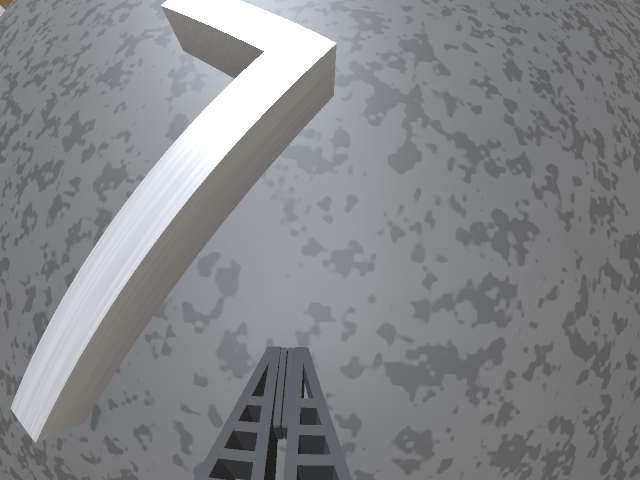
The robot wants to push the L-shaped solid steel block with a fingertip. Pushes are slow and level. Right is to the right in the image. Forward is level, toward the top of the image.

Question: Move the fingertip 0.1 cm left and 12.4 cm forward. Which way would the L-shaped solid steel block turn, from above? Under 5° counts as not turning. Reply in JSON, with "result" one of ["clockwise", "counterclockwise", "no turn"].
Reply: {"result": "counterclockwise"}
